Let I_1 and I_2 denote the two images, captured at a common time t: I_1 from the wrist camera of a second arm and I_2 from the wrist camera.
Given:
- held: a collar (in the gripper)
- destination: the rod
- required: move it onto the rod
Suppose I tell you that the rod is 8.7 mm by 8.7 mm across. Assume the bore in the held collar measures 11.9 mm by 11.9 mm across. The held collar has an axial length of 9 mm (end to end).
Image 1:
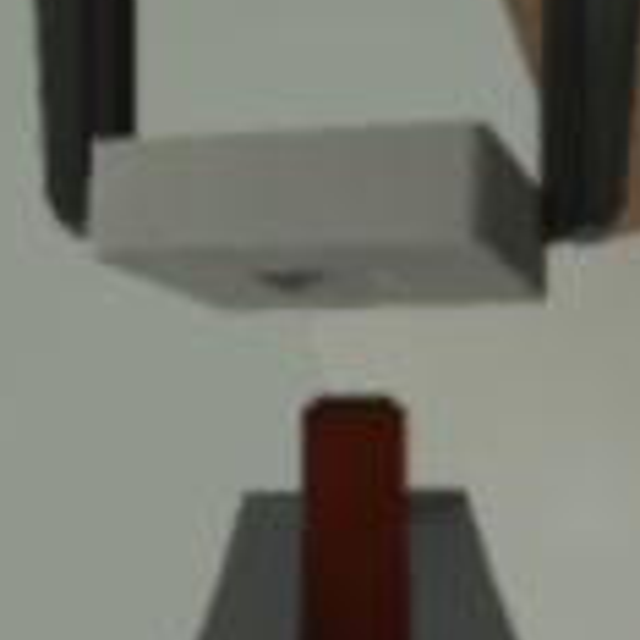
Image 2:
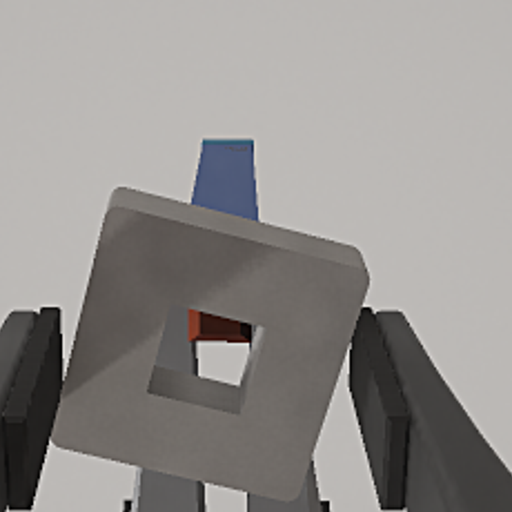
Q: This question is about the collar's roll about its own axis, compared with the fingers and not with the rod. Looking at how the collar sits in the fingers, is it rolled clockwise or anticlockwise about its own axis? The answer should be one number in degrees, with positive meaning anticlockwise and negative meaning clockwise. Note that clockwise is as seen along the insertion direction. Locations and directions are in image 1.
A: -15.0
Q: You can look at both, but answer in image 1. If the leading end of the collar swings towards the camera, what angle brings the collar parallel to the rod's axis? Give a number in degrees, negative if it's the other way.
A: 5.3
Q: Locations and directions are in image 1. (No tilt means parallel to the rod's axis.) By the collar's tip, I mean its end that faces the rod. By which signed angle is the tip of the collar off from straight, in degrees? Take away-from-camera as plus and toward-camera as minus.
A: +5.3°
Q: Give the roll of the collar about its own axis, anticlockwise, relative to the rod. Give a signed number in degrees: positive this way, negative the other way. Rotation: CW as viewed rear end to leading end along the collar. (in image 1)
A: -15.0
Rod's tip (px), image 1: (354, 400)
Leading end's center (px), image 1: (334, 282)
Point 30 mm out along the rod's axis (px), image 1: (350, 52)
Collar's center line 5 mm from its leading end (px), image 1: (335, 222)
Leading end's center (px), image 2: (206, 333)
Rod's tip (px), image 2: (219, 314)
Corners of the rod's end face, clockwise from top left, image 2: (199, 294), (240, 294), (240, 334), (199, 334)
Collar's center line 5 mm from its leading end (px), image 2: (206, 348)
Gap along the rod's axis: 10 mm
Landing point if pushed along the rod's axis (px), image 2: (208, 312)
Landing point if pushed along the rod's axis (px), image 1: (335, 401)
